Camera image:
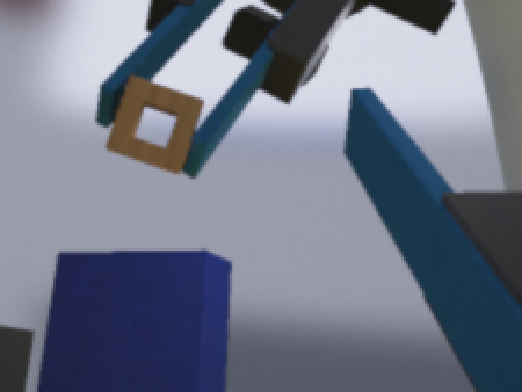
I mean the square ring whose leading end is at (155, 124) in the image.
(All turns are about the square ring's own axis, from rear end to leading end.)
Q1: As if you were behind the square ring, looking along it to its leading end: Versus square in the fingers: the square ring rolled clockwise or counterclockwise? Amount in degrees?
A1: clockwise, 11°
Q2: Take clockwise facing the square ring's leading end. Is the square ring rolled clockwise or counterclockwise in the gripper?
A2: counterclockwise
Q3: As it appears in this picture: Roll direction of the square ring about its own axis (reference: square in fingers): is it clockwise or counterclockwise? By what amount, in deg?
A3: counterclockwise, 11°
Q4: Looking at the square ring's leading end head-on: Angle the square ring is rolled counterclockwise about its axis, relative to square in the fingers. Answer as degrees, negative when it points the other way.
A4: 11
